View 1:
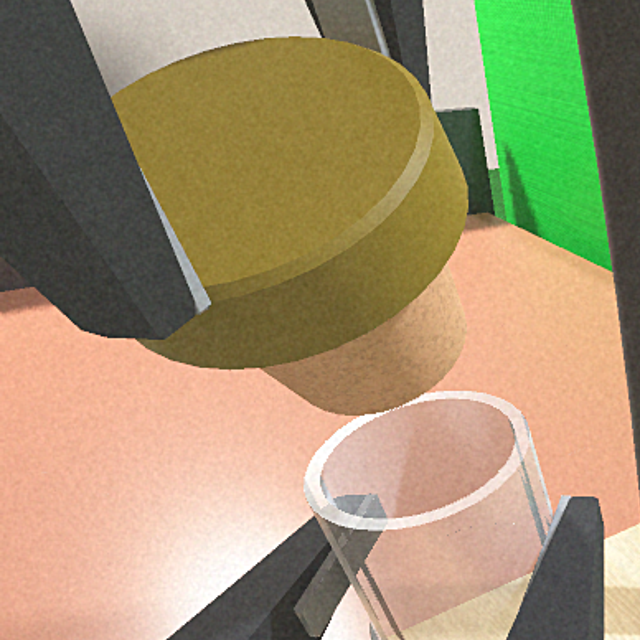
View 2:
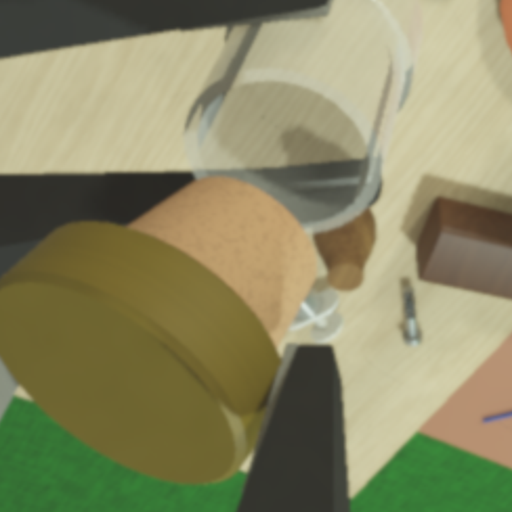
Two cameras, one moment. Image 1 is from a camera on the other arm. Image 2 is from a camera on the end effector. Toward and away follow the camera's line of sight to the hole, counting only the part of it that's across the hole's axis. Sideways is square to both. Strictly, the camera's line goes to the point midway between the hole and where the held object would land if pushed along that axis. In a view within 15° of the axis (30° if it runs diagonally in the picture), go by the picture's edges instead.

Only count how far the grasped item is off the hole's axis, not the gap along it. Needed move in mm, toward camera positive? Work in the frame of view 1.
-2.0 mm
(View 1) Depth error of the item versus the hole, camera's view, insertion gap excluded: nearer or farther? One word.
nearer
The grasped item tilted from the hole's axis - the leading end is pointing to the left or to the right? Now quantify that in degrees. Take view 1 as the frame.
right, 10.5°
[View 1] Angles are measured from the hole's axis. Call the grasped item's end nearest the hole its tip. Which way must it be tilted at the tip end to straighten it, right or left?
left
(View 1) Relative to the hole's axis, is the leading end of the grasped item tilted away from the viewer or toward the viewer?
away
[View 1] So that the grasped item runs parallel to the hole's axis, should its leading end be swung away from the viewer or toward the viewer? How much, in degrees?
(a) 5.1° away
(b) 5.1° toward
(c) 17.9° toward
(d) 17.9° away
c
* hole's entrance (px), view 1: x=420, y=453
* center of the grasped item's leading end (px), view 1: x=379, y=342
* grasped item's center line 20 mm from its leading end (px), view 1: x=302, y=239
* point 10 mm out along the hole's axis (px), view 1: x=399, y=401
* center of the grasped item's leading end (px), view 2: x=248, y=239
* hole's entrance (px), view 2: x=284, y=155
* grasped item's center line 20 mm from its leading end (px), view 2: x=170, y=325
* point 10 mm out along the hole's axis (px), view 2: x=271, y=189
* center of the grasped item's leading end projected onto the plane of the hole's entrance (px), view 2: x=277, y=163
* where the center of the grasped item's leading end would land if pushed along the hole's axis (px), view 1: x=425, y=459
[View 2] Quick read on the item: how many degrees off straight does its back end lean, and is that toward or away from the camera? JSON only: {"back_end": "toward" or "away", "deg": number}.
{"back_end": "away", "deg": 12.1}
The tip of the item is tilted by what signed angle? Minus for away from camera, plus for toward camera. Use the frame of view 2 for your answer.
+12.1°
